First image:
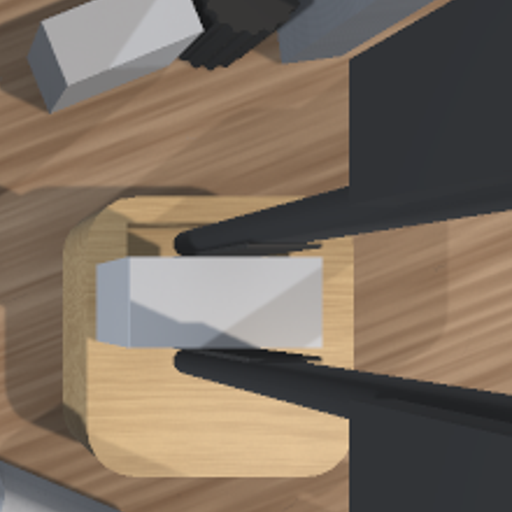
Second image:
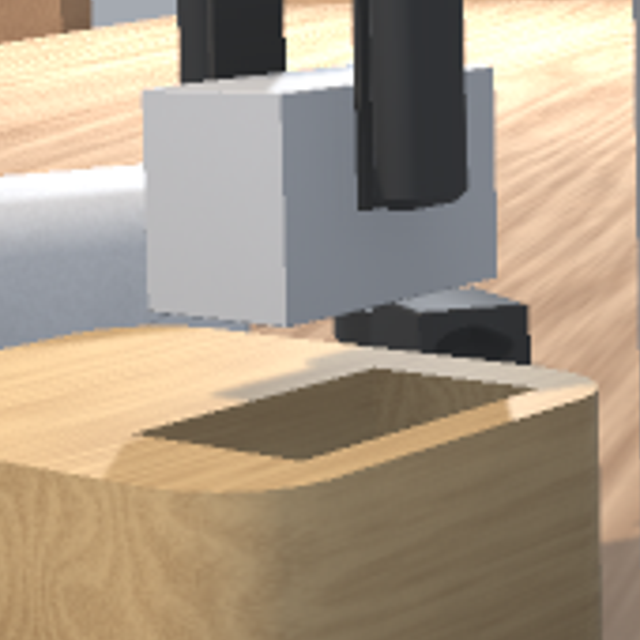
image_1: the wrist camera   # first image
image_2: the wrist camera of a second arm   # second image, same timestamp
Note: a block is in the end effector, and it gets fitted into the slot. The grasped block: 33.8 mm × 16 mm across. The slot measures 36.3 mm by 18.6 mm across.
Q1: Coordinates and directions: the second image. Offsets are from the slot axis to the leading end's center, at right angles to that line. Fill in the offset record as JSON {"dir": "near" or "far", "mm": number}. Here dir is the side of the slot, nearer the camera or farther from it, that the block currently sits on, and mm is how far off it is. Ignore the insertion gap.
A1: {"dir": "far", "mm": 13}
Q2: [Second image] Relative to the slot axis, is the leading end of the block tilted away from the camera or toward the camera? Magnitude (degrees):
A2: 0°
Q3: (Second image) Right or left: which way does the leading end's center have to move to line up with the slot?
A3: right
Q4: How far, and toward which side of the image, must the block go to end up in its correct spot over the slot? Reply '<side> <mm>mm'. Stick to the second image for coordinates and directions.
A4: right 1mm
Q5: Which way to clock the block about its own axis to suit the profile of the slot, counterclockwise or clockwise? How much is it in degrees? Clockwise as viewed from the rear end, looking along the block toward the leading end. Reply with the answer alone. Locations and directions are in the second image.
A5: 0°
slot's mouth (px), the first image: (208, 263)
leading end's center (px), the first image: (177, 302)
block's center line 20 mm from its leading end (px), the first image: (224, 302)
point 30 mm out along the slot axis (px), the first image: (287, 251)
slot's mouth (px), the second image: (341, 410)
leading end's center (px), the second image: (327, 294)
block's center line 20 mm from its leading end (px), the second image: (322, 85)
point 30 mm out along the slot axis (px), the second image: (332, 78)
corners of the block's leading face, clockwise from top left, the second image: (148, 312), (362, 265), (497, 278), (286, 328)
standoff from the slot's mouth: 8 mm
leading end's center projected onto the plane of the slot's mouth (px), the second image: (330, 381)
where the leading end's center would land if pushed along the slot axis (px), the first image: (162, 302)
